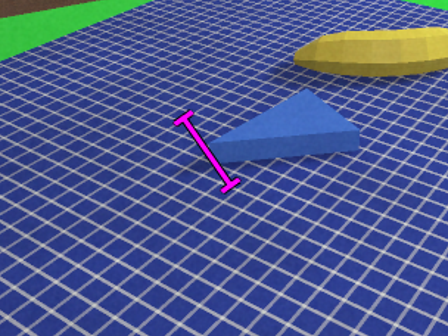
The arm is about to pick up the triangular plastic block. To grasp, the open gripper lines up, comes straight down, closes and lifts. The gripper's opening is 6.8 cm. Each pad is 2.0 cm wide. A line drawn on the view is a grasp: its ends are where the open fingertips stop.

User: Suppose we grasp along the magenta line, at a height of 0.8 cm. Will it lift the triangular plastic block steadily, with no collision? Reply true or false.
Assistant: true
